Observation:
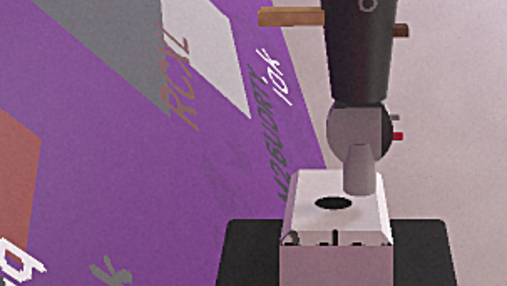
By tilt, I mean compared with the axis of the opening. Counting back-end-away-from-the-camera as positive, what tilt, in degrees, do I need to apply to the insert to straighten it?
2 degrees
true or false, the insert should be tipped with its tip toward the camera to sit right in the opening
true
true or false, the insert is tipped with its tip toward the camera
false
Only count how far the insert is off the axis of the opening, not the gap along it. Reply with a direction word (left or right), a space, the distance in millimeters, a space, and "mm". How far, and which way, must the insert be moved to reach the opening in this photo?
left 3.9 mm
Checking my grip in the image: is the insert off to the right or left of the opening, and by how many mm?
Right, 3.9 mm
